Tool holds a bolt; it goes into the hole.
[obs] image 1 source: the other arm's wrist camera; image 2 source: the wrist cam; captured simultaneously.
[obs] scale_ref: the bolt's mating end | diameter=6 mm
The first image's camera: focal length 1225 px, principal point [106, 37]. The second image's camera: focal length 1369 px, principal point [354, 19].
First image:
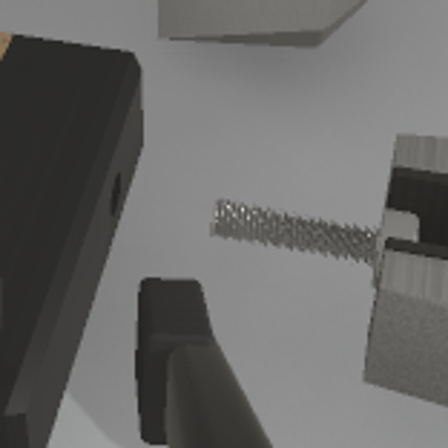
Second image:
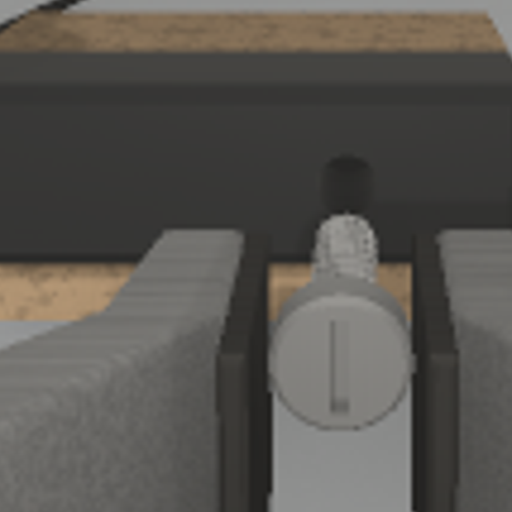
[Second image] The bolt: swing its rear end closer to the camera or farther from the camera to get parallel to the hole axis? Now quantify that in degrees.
0°
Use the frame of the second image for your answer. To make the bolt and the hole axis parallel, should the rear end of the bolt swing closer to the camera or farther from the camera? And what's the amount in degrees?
0°
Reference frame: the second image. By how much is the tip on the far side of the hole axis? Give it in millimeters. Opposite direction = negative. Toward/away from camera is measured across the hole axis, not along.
1.1
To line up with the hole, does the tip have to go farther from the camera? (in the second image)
no
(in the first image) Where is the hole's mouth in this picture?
[115, 194]
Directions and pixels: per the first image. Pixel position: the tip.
[214, 217]
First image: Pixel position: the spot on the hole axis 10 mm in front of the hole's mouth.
[181, 205]
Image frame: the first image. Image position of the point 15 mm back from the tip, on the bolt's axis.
[315, 236]
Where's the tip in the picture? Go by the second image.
[345, 241]
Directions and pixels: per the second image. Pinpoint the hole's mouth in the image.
[347, 185]
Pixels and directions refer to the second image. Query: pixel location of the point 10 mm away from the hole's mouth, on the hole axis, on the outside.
[346, 214]
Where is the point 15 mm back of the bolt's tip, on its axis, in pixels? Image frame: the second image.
[343, 299]
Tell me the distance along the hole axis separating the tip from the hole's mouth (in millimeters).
15.1
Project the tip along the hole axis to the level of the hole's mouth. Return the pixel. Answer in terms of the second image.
[346, 195]
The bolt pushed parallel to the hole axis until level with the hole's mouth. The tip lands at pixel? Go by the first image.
[115, 199]
